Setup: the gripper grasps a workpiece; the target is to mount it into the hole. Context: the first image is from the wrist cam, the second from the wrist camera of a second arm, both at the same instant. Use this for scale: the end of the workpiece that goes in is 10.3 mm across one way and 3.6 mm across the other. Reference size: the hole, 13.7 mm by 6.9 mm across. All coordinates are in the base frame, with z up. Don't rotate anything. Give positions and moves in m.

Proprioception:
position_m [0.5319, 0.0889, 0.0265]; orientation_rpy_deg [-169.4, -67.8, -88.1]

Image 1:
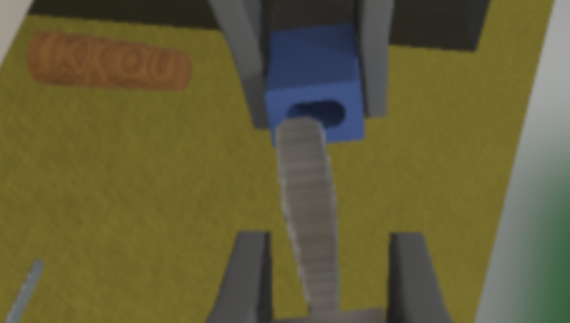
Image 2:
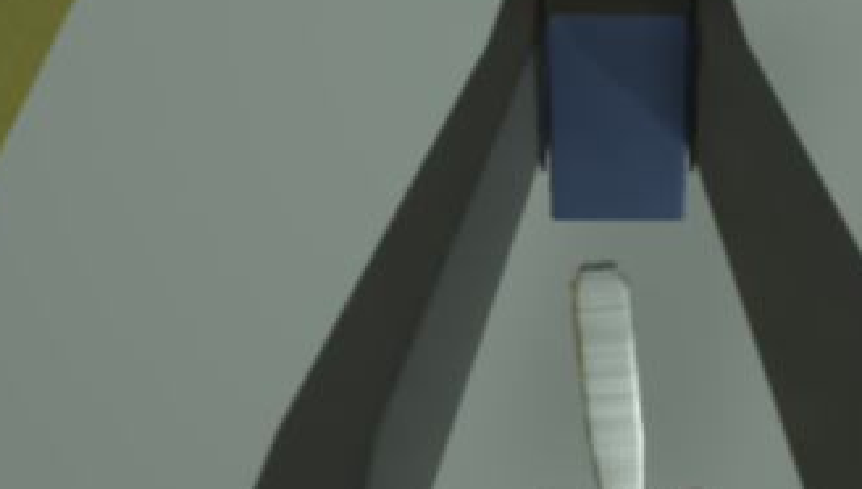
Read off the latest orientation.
[-169.4, -67.8, -88.1]
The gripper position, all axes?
[0.5319, 0.0889, 0.0265]
